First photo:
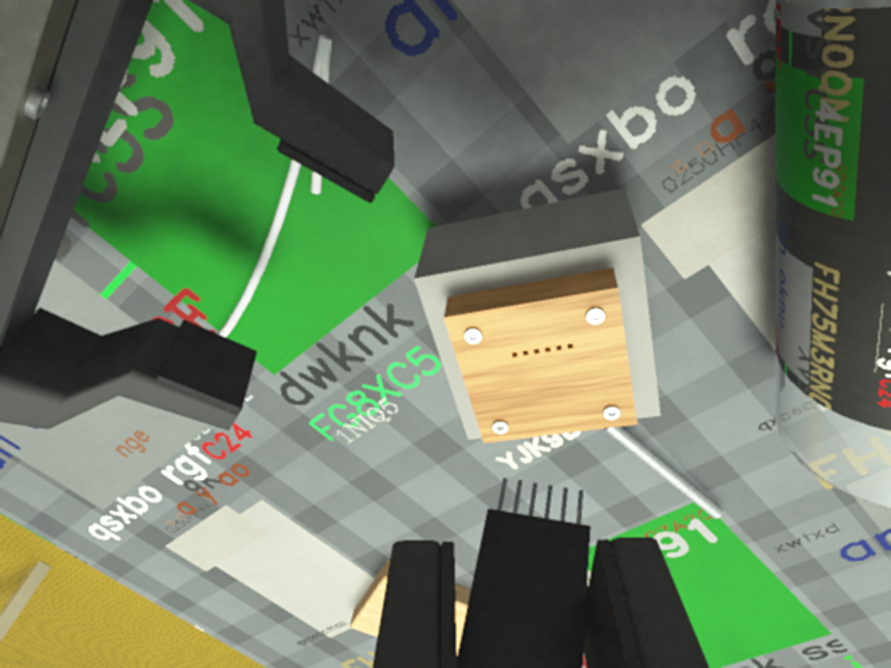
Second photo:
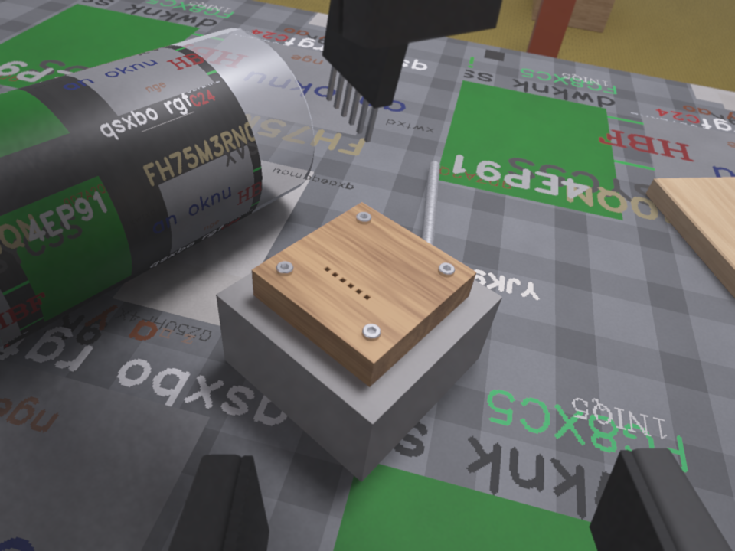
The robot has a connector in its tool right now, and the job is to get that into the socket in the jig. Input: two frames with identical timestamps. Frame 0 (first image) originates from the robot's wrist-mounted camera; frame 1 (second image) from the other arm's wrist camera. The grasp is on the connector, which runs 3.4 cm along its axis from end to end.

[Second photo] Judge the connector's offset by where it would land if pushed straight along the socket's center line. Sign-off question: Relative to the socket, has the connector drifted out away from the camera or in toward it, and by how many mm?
In toward the camera, 3.4 mm
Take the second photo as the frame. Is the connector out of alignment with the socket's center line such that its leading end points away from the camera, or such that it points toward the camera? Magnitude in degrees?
away, 4°
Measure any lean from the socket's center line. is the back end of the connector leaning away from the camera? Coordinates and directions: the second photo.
no
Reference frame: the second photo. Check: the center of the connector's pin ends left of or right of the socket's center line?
left
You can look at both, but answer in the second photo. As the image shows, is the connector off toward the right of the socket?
No
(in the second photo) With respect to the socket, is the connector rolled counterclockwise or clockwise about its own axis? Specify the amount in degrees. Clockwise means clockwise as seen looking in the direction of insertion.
clockwise, 14°
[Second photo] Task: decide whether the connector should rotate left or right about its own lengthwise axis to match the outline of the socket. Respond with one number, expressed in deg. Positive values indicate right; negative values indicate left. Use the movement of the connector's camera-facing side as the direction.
14
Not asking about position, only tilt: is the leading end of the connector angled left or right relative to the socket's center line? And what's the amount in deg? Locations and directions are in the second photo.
left, 6°
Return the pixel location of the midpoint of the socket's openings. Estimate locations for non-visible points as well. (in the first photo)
x=542, y=350
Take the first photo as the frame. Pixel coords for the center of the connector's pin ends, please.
x=542, y=485
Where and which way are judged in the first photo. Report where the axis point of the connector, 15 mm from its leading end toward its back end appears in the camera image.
x=532, y=563
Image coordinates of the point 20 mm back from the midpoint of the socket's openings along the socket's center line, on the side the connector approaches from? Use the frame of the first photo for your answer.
x=544, y=409
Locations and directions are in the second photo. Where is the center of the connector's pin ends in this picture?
x=347, y=119
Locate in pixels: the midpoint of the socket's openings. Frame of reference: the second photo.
x=346, y=282
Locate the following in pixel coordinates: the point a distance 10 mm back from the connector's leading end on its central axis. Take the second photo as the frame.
x=358, y=67
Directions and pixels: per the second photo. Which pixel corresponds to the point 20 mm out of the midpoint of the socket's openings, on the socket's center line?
x=353, y=215
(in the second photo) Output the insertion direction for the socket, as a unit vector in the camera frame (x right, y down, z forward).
[-0.10, 0.71, 0.70]
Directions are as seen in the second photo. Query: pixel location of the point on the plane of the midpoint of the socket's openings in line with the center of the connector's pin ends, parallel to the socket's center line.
x=333, y=292
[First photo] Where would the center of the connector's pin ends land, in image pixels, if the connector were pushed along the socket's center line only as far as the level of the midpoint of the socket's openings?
x=538, y=335
